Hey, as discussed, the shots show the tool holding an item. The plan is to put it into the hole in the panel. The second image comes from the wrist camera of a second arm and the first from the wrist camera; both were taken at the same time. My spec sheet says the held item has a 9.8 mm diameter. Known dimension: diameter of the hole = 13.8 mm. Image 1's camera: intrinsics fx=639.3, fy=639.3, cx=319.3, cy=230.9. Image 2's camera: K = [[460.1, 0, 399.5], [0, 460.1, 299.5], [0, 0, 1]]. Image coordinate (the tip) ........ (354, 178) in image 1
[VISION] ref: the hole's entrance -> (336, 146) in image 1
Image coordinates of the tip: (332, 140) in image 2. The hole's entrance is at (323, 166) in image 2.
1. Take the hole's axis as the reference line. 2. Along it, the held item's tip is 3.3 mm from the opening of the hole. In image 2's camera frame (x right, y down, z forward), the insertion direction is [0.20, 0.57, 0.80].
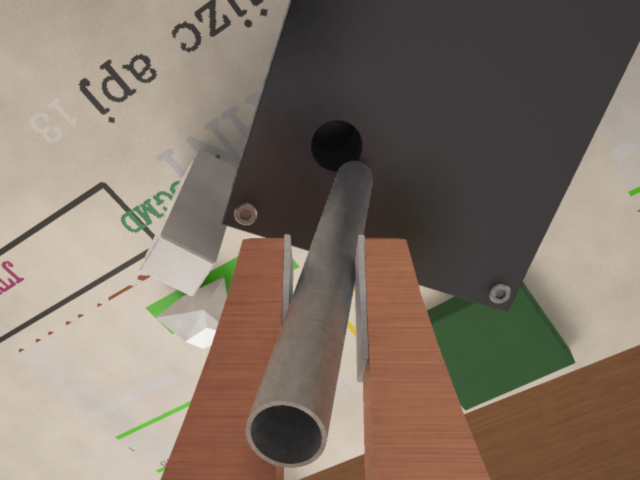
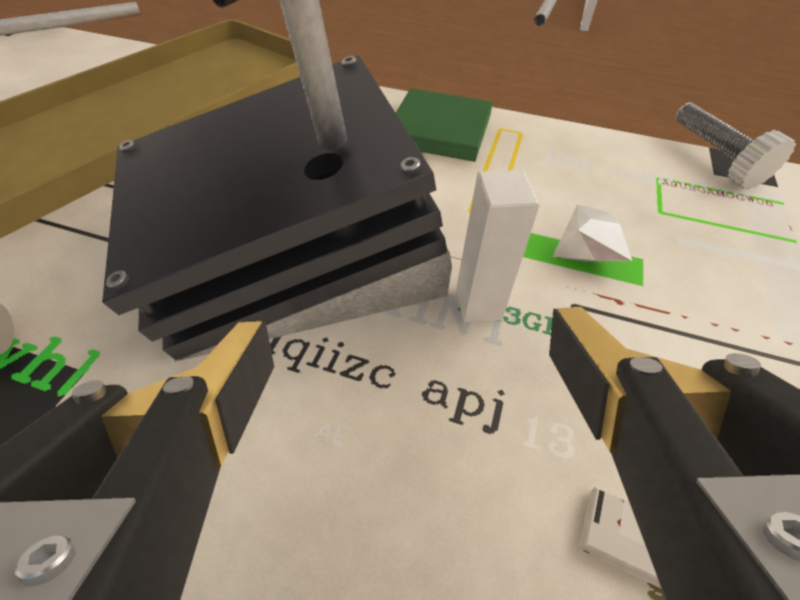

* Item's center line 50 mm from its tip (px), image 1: (333, 256)
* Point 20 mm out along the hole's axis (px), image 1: (342, 164)
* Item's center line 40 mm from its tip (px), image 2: (303, 19)
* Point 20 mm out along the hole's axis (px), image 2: (301, 112)
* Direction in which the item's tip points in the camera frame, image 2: [0.06, 0.49, 0.87]
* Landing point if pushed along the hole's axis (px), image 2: (335, 148)
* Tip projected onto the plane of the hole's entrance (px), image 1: (353, 175)

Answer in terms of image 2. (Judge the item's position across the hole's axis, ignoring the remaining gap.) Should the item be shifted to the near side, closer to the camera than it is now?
Yes

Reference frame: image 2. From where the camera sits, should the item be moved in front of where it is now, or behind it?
in front

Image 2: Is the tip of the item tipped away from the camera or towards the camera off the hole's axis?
Away

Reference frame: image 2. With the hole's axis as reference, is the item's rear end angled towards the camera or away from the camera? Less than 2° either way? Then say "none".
Towards

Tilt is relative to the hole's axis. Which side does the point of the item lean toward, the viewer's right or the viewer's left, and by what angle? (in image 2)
The viewer's left, 6°

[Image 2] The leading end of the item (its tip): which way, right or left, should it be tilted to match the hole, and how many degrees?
Right, 6°

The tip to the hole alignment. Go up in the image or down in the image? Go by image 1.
Up

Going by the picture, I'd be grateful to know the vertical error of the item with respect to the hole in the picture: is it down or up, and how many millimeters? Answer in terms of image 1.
Down, 8.1 mm

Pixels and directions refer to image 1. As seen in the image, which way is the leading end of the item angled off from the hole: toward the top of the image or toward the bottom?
top

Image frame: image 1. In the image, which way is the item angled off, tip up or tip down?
Tip up

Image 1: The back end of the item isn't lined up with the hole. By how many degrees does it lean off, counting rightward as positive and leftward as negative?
-10°
